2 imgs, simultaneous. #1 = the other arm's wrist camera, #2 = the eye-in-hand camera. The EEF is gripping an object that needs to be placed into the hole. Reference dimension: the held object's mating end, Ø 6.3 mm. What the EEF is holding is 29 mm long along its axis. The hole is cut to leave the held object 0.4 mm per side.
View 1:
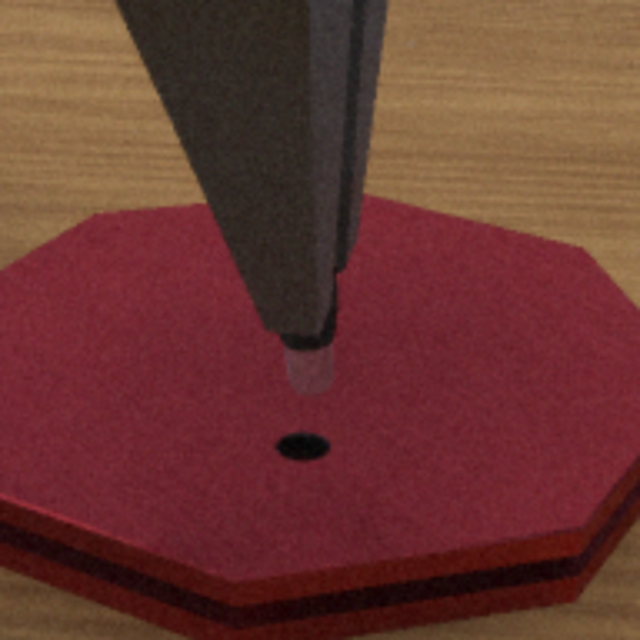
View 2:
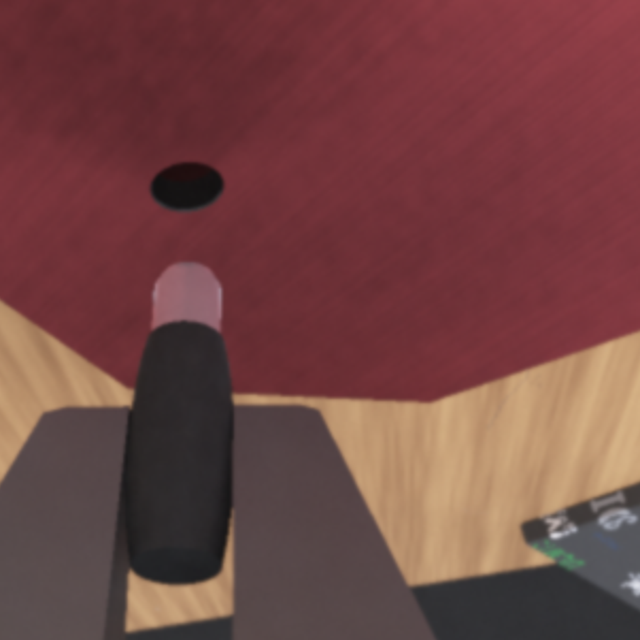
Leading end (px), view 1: [312, 384]
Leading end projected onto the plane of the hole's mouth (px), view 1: [311, 450]
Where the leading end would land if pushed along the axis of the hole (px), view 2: [180, 197]
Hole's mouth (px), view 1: [303, 446]
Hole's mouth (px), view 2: [187, 187]
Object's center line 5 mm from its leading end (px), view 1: [309, 353]
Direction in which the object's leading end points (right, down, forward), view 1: [0.06, 0.80, 0.60]
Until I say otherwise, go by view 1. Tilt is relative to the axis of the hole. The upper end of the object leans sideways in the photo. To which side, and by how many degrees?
Left, 5°
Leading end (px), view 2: [188, 278]
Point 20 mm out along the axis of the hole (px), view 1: [304, 317]
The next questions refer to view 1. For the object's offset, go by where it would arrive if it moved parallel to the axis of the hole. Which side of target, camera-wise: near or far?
Near.
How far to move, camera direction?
1 mm away from the camera.
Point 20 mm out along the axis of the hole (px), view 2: [204, 355]
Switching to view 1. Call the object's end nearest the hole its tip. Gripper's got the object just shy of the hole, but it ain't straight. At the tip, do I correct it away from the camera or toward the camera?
Toward
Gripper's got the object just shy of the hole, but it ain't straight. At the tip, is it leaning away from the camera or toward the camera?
Away
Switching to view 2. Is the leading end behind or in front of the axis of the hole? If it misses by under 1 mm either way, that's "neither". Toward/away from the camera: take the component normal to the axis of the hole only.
Behind
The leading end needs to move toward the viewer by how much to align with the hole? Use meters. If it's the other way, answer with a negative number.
0.001
